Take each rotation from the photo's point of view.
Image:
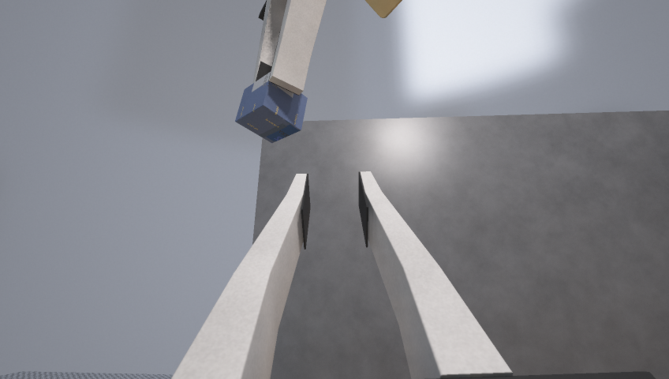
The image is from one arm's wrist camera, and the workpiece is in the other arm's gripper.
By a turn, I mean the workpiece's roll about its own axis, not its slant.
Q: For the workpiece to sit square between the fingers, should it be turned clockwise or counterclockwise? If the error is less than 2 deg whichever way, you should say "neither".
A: Counterclockwise
